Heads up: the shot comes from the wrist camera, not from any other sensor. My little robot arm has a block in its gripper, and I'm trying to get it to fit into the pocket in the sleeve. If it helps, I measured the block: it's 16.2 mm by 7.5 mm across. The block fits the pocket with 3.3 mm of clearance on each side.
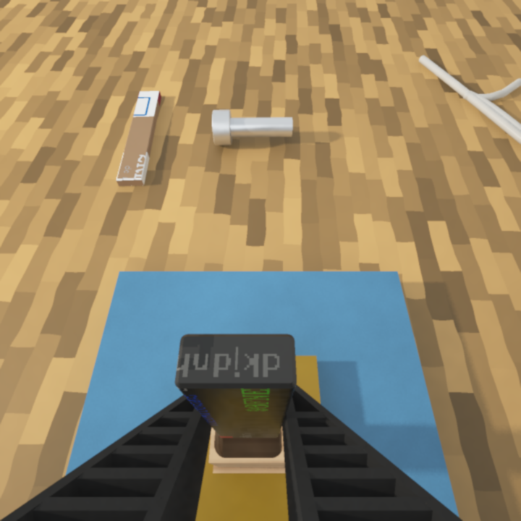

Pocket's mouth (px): [249, 433]
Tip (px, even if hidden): [249, 422]
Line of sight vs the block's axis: 8.2 degrees
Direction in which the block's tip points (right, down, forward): [0.00, 0.54, 0.84]
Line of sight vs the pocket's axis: 6.8 degrees
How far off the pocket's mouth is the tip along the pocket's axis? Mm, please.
Unclear from nearly end-on: probably 21 to 35 mm. A side view would settle it.
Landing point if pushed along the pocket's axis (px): [251, 433]
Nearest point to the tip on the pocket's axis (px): [246, 422]
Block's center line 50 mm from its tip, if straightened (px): [239, 372]
